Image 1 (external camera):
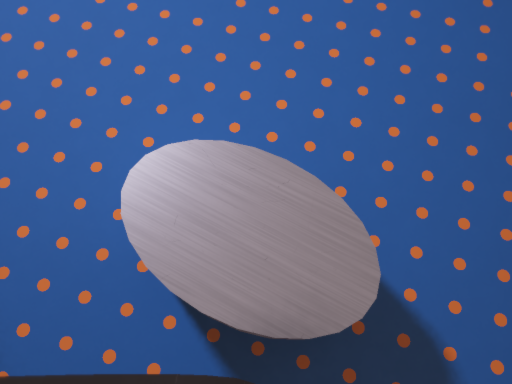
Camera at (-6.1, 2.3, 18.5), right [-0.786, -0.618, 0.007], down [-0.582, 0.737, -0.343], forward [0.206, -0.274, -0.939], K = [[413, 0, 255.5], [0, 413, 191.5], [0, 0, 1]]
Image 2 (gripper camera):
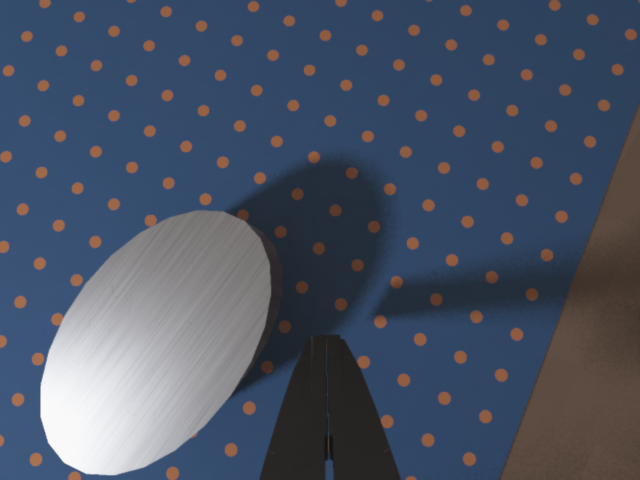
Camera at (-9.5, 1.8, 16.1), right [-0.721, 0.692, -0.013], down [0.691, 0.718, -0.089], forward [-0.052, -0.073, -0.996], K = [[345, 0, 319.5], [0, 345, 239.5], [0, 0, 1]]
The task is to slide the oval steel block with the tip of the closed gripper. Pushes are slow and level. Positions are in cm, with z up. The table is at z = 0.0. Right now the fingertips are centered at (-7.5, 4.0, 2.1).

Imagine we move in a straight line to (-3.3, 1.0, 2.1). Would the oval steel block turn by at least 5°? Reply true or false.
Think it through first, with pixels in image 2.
The push goes from (326, 346) to (196, 365).
In image 2, it goes mostly left.
The center of mass is at (177, 330).
The push's line passes below the center of mass.
Pushing left, below the center of mass, turns it clockwise.
Answer: true
